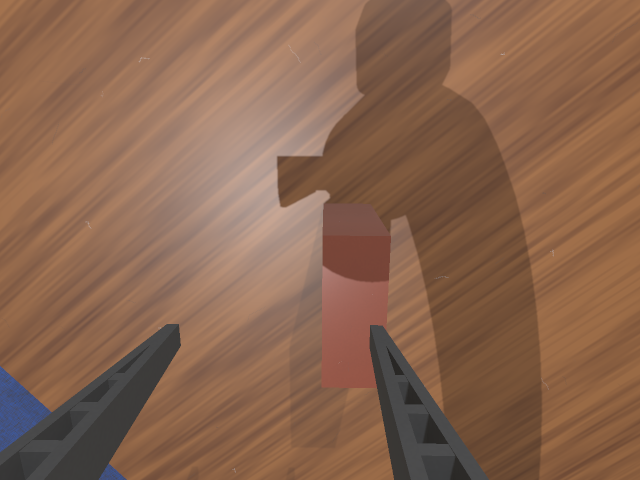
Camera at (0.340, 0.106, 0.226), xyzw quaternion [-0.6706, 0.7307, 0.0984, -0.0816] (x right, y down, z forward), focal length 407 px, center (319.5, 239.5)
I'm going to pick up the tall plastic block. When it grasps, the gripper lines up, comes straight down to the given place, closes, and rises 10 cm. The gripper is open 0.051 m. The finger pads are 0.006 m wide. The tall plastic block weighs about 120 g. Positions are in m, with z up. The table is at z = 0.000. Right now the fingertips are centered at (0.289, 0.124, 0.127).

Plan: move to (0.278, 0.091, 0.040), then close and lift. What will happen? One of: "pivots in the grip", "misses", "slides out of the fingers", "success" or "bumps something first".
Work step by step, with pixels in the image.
Open fingertips: (314, 263) and (421, 263)
Their height above the table: 0.040 m
Way in: clear.
The fingers overlap it by 0.034 m from their tips.
Width at the pads: 0.027 m
Once gripped, the pads press on it about 5° from head-on.
Weight: about 120 g
Center of mass: (349, 283), 0.011 m horizontally from the middle of where it's gripped
The pads can hold that.
Answer: success
